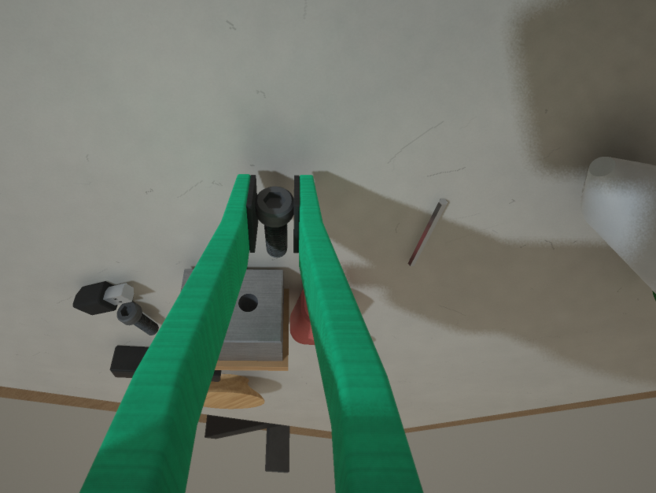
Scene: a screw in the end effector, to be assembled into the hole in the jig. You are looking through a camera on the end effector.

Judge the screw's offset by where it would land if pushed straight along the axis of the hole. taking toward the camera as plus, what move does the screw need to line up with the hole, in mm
+1.6 mm
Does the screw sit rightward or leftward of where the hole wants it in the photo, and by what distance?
Rightward, 14.2 mm
